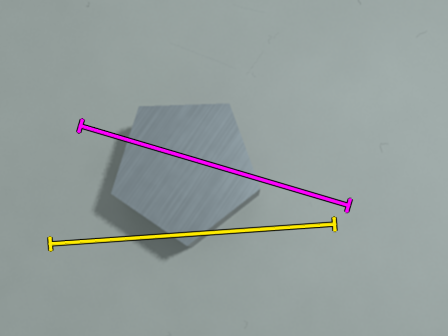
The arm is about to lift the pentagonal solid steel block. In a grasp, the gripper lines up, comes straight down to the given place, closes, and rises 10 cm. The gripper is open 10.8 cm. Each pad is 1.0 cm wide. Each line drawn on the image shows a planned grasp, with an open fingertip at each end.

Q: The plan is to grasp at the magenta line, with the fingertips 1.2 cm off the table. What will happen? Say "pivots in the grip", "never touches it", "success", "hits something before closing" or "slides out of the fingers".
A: success
